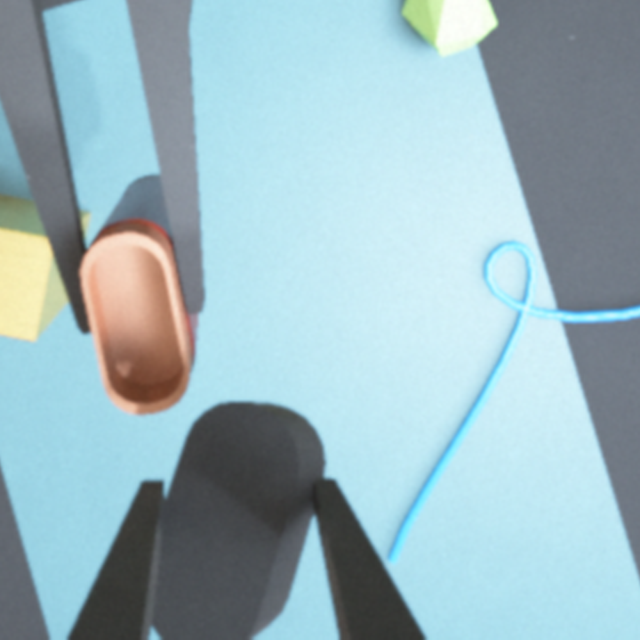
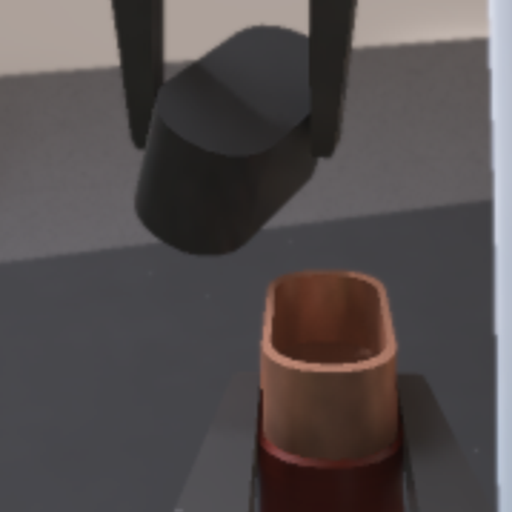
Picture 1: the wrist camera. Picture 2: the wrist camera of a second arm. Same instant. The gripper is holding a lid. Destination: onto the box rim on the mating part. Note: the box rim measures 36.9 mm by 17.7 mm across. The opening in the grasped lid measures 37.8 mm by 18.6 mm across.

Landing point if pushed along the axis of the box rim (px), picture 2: (229, 232)
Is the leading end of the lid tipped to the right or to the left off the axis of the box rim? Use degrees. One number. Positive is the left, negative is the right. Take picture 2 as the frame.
13
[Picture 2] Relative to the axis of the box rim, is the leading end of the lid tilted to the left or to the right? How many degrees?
13° left
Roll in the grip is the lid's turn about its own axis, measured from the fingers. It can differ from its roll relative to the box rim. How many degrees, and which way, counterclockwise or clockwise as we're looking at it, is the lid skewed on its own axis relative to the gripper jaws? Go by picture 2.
21 degrees clockwise
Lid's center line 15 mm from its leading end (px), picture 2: (246, 114)
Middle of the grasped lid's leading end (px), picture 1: (255, 513)
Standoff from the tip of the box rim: 9.2 mm
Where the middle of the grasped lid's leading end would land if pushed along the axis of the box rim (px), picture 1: (253, 489)
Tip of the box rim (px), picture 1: (135, 324)
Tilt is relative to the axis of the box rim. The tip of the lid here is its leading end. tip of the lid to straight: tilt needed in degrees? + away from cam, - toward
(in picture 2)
-27°
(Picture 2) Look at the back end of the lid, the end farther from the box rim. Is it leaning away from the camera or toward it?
Toward it
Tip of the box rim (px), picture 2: (327, 314)
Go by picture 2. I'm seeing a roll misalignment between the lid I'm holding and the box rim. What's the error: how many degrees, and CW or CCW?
27° CW
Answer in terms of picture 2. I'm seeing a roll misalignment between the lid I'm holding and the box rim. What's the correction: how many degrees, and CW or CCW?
27° CCW
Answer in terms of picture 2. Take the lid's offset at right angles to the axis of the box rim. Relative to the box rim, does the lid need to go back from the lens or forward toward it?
Forward toward the lens, 37.8 mm.
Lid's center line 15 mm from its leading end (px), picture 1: (230, 521)
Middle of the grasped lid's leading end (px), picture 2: (228, 180)
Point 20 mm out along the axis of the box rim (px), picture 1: (125, 360)
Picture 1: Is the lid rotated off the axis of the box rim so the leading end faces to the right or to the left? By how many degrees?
20° right
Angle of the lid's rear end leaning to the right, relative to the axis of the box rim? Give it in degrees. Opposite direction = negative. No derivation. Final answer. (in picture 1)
-20
